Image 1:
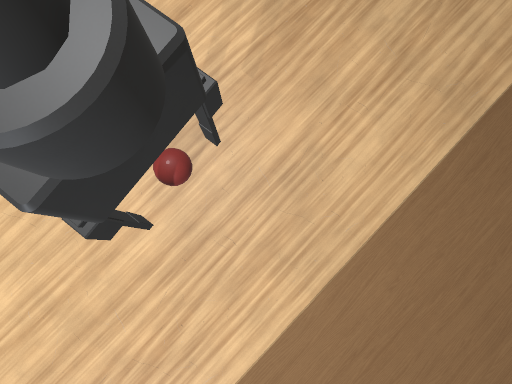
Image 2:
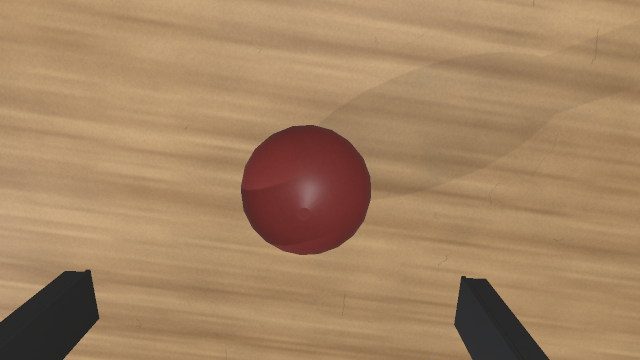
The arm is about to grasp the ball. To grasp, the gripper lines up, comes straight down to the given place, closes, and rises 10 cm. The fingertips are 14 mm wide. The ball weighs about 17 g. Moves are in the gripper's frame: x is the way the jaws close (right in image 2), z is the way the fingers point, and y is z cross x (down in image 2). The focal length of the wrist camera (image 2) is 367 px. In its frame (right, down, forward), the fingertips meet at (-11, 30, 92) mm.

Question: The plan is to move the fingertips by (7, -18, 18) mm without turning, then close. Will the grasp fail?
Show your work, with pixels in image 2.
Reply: Open fingertips: (149, 202) and (468, 208)
Their height above the table: 22 mm
Way in: clear.
The fingers overlap it by 15 mm from their tips.
Width at the pads: 35 mm
Once gripped, the pads press on it about 10° from head-on.
Weight: about 17 g
Center of mass: (306, 189), 3 mm horizontally from the middle of where it's gripped
The pads can hold that.
Answer: No.

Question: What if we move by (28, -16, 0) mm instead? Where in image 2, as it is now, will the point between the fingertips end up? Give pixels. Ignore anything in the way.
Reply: (392, 243)

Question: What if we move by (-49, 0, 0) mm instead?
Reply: (81, 293)

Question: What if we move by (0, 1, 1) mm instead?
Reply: (277, 296)

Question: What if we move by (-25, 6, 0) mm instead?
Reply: (180, 315)

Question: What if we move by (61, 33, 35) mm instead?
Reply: (454, 322)

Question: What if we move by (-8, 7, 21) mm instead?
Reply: (258, 276)
